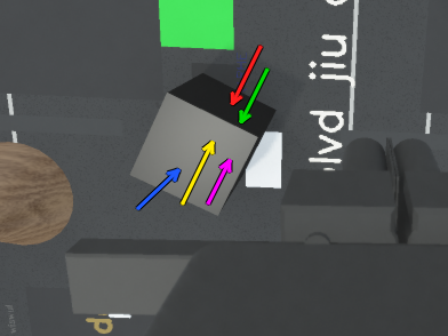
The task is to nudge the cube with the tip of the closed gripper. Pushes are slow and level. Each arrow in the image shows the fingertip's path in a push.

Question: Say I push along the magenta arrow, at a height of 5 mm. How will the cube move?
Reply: It slides, and turns counterclockwise by about 25° (seen from above).
